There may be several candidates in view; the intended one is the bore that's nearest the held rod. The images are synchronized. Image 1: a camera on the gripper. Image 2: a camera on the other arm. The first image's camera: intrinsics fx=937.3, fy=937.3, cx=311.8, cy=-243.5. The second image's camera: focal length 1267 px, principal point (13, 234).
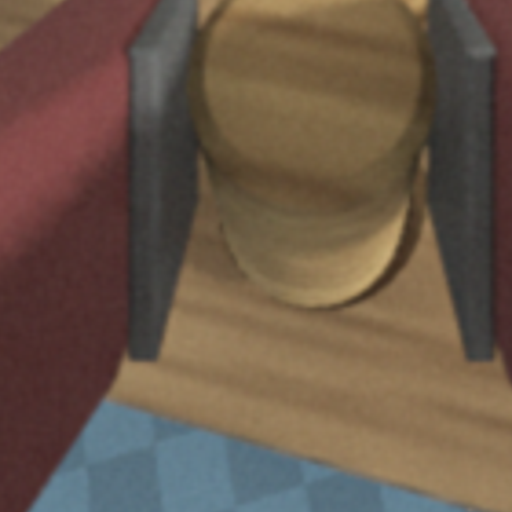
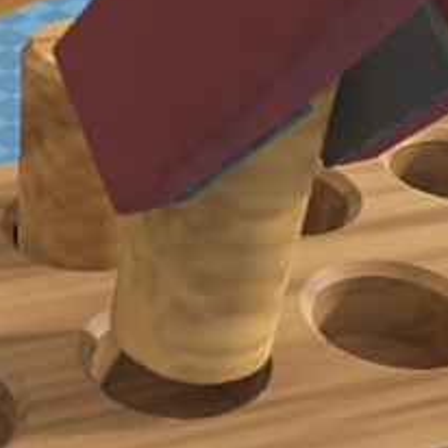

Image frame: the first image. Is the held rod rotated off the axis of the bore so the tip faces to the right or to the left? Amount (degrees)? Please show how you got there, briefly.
Tip at (312, 207)
30 mm back along its center line: (312, 132)
If it were straight, that would be at (284, 129)
The difference has a component of 25.3 px to the right
At about 9.52 px/mm, that's 25.3 / 9.52 = 2.7 mm
Its top leans asin(2.7 / 30) = 5° that way, so its tip points to the left
So: left, 5°
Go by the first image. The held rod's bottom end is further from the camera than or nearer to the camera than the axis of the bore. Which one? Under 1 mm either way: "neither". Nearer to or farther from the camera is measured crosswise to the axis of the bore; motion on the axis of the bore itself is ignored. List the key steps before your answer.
The first image: tip at (312, 207), bore at (321, 190)
The second image: tip at (187, 342), bore at (174, 354)
Let g be the gap along the axis, d the offset away from the first image's camera, and s the offset to the right in the first image
s ≈ -1.9 mm
In the first image it looks -1.6 mm out along the axis: 0.28 g + 0.96 d + 0.02 s = -1.6
In the second image it looks 2.0 mm out along the axis: 0.79 g + 0.3 d + 0.53 s = 2.0
Solving: g = 5.0 mm, d = -3.1 mm
So: nearer
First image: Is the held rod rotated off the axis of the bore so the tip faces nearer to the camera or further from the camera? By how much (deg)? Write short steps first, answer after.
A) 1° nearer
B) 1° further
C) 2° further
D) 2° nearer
If it were straight, the held rod would be seen about 16° from end-on
It's seen about 14° from end-on
Its top leans 16 - 14 = 2° nearer to the camera, so its tip points further from the camera
So: C
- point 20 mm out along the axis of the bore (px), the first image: (306, 142)
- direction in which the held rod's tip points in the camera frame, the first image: [0.00, 0.64, 0.77]
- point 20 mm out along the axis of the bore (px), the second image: (185, 241)
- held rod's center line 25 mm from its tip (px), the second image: (219, 190)
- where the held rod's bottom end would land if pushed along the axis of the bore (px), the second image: (184, 368)
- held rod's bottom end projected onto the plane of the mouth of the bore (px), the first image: (315, 218)
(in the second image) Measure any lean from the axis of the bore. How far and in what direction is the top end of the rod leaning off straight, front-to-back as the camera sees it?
3° away from the camera
